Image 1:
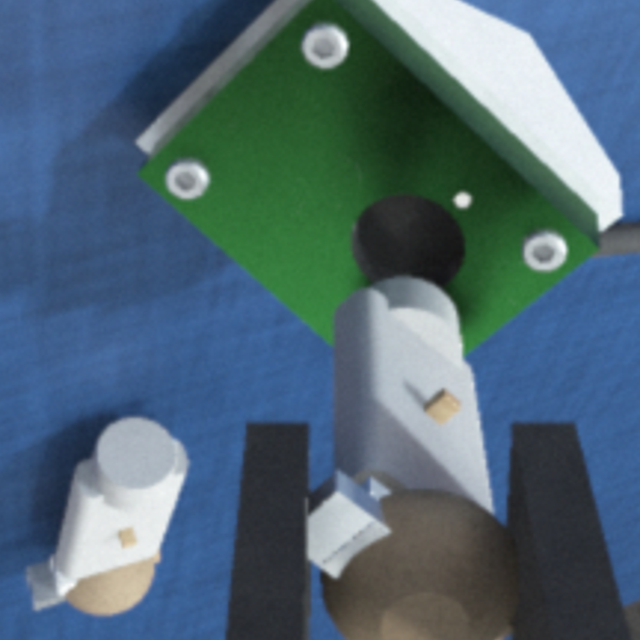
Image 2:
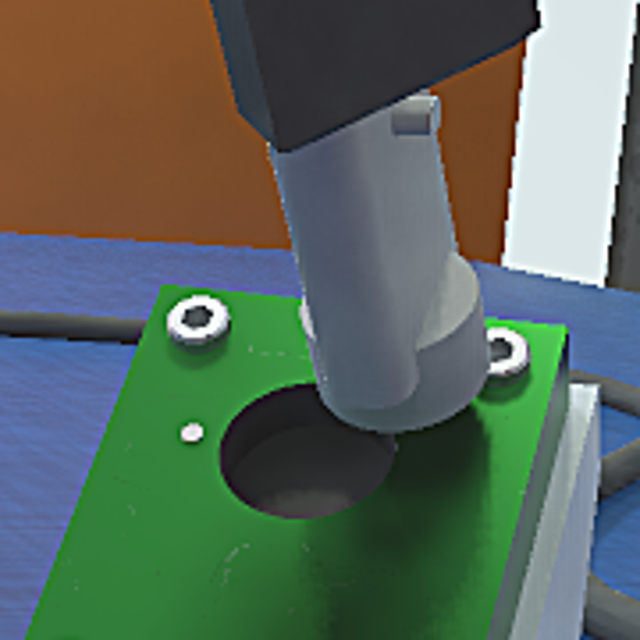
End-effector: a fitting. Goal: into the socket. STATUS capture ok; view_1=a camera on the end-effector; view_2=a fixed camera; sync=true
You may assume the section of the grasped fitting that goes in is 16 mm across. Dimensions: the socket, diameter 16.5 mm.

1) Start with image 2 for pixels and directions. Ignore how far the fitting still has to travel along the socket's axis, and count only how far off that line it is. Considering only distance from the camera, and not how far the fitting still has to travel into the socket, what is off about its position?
It is too far from the camera
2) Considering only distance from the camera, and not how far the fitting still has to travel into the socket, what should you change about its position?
Move it closer to the camera
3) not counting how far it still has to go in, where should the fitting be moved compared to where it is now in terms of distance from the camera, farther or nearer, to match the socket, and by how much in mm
nearer, 4.0 mm
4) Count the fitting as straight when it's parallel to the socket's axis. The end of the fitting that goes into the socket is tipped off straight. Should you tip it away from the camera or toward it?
away
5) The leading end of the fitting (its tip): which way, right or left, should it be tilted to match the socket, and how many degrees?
Left, 4°
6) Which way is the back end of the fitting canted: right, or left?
It's canted left.
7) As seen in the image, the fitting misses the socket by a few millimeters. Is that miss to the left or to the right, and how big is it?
To the right, 9.9 mm
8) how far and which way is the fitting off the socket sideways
9.9 mm right
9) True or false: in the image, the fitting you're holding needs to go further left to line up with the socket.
True
